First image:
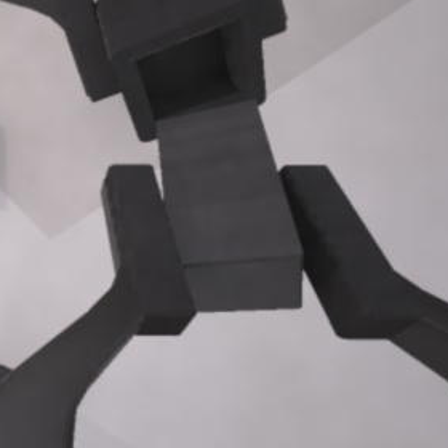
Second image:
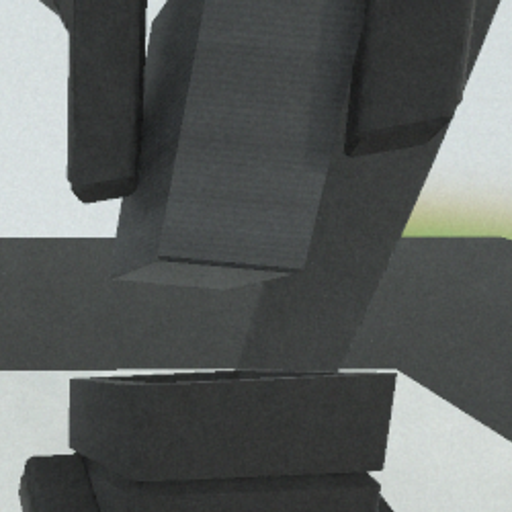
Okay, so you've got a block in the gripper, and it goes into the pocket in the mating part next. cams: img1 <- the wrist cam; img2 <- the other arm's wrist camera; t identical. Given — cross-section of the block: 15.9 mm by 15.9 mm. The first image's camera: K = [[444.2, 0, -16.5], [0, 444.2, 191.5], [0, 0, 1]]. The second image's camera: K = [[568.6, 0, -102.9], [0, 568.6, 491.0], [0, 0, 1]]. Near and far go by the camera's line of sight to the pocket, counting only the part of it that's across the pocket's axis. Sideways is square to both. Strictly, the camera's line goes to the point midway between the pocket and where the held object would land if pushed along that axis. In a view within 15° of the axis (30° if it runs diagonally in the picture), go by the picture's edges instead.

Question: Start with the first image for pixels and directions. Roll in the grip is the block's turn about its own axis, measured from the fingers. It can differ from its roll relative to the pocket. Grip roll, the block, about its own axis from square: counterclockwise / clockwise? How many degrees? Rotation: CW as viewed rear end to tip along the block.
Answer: counterclockwise, 26.4°
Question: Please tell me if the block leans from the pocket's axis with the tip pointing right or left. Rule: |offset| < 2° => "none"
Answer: right
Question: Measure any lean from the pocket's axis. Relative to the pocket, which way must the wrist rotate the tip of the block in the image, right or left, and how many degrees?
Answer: Left, 8.0 degrees
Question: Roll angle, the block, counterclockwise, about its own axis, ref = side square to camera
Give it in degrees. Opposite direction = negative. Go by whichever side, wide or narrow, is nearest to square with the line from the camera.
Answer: -0.1
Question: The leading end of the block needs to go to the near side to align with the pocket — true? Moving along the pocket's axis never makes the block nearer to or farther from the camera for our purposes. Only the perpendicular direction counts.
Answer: yes
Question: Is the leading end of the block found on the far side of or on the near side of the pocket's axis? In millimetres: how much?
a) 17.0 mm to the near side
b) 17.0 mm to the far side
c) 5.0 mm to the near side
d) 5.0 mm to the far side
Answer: d
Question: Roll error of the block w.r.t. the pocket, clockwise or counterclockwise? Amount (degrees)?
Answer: clockwise, 0.8°
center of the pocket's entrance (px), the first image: [190, 80]
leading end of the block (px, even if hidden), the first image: [209, 139]
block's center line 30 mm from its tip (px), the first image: [237, 285]
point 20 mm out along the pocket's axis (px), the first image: [222, 151]
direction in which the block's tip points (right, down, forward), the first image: [0.17, -0.78, 0.60]
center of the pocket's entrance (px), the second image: [204, 376]
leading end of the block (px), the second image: [194, 276]
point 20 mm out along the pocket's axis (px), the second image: [217, 191]
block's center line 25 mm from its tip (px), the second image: [242, 41]
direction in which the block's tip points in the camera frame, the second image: [-0.09, 0.97, 0.23]
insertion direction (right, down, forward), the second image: [0.05, 0.97, 0.22]
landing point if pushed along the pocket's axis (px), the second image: [188, 375]
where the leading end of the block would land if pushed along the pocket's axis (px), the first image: [192, 100]
